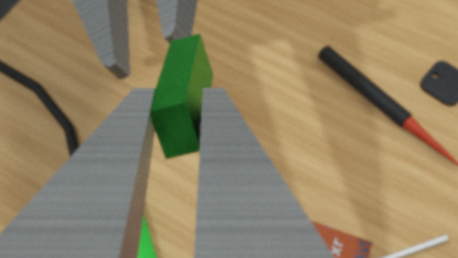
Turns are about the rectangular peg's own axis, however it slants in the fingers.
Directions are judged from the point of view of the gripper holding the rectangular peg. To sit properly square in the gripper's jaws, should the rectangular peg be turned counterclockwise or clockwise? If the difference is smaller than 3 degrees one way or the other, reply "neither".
Clockwise
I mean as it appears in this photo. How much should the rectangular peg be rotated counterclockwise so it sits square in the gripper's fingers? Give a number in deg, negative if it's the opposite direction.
-17
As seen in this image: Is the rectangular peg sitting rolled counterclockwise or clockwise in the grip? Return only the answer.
Counterclockwise
